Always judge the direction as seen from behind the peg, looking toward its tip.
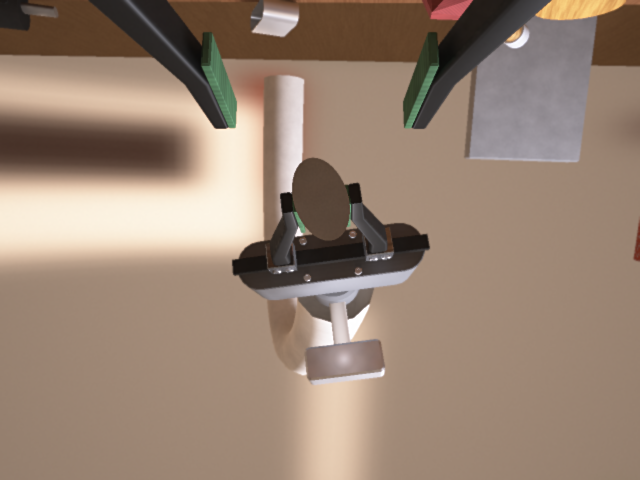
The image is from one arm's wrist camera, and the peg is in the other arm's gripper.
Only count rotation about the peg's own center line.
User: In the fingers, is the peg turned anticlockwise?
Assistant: No
